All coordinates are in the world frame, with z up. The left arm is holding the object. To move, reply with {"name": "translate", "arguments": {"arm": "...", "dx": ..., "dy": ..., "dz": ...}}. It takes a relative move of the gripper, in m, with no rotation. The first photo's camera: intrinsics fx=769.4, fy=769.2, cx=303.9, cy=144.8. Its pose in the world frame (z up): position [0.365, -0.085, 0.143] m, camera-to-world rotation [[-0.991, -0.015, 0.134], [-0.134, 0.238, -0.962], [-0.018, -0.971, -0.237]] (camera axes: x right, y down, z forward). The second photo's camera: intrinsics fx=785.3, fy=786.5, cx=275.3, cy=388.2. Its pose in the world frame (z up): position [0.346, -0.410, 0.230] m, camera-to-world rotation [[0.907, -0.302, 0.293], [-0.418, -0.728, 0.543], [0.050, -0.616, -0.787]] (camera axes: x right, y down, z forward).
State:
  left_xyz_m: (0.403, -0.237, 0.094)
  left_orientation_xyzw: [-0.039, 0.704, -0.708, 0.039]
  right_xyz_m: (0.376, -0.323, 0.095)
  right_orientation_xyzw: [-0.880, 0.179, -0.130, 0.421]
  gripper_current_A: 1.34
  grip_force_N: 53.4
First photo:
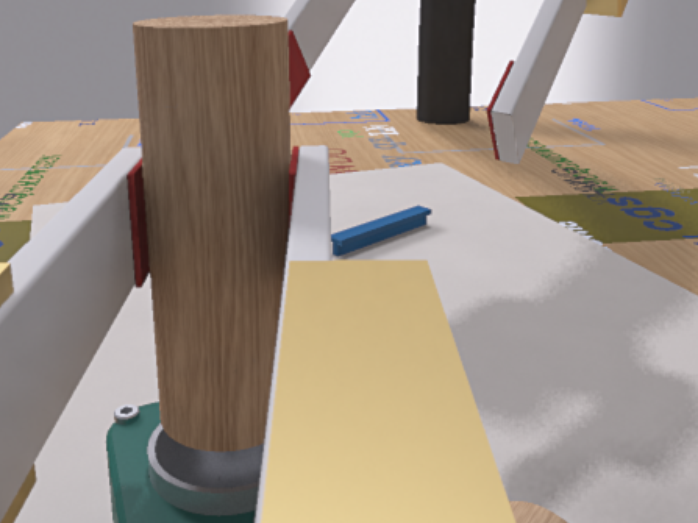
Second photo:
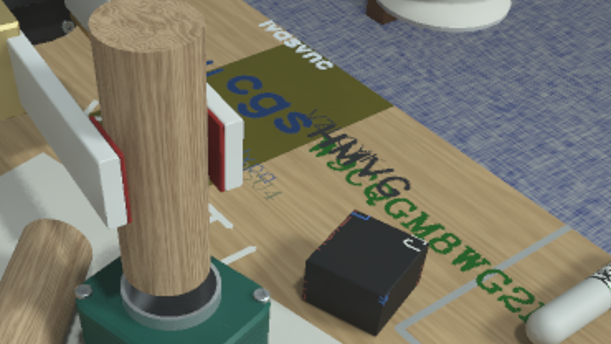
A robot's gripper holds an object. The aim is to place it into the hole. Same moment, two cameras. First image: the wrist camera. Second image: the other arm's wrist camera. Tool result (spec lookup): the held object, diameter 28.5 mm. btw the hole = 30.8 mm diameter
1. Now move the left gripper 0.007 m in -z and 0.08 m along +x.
{"name": "translate", "arguments": {"arm": "left", "dx": 0.080, "dy": 0.000, "dz": -0.007}}
